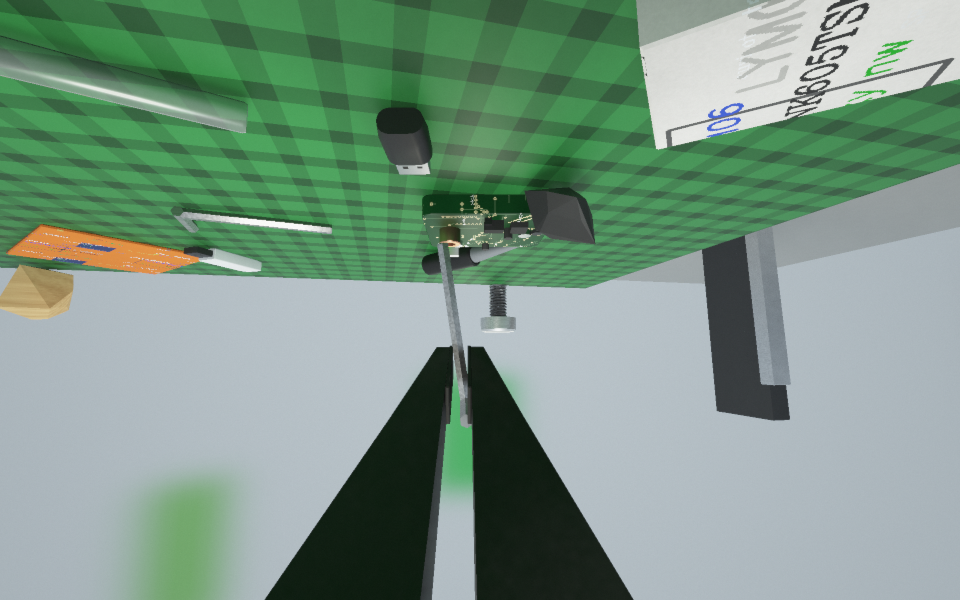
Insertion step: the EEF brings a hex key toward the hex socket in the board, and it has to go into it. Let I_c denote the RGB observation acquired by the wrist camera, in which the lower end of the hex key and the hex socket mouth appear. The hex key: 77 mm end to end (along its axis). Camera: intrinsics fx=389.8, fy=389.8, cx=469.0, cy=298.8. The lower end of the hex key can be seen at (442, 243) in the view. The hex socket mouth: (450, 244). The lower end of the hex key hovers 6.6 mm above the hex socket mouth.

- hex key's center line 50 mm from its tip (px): (458, 350)
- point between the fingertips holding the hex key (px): (460, 361)
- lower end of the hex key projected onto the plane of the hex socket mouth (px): (442, 229)
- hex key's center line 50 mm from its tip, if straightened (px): (441, 353)
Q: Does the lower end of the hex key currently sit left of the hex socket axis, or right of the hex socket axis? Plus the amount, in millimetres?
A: left, 3.6 mm
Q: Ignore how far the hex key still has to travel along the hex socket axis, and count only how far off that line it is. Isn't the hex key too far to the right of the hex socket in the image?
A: No
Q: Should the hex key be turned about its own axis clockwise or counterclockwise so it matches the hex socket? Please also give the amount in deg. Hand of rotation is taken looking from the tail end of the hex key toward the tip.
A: Unclear from this view: probably between 14° clockwise and 24° counterclockwise. A closer look or another angle would help.
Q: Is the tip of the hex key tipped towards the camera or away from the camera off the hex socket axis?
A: towards
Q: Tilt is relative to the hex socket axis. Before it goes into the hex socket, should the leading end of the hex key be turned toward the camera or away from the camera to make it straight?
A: away
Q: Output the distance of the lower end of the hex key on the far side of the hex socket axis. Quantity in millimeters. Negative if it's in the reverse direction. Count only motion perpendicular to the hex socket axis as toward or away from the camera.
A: -24.5
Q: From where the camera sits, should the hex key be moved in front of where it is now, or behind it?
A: behind
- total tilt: 13°
